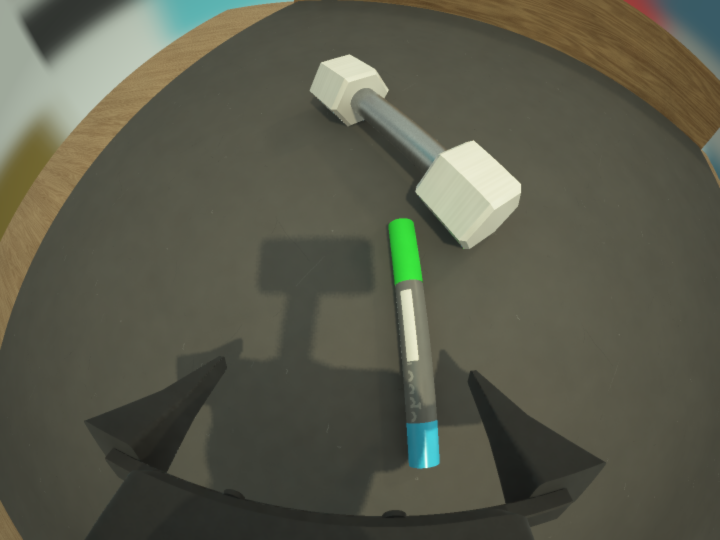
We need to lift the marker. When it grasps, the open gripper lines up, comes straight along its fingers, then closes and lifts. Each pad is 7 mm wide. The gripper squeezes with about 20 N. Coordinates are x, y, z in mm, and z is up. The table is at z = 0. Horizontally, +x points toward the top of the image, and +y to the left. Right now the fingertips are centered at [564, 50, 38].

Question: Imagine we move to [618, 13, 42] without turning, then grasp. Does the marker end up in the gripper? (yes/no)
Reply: no
